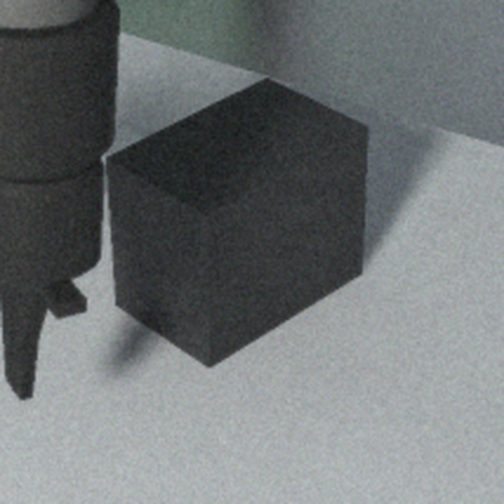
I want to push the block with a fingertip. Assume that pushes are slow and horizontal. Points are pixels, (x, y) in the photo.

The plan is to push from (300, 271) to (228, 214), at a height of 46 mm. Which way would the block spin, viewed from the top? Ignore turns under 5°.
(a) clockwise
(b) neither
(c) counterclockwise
a
